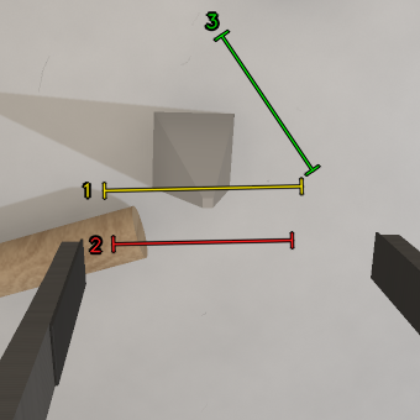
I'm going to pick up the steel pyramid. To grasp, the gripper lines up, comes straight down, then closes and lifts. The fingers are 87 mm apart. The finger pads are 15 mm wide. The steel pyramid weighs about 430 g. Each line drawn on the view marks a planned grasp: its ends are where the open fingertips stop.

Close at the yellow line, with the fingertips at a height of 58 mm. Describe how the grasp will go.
It's held firmly, and lifts cleanly.
